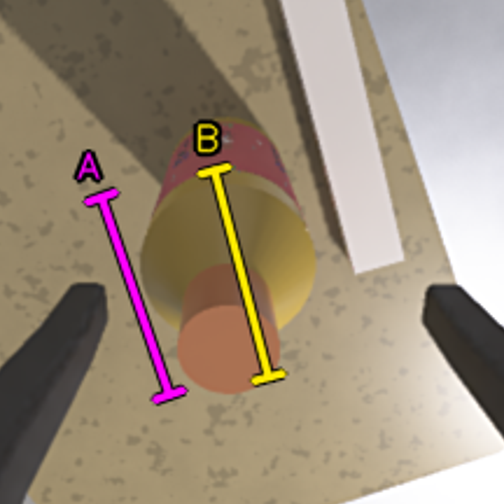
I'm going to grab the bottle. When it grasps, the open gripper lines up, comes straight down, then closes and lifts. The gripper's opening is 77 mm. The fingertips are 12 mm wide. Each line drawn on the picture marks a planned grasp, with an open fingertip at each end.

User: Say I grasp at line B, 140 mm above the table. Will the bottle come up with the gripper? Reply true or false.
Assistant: true
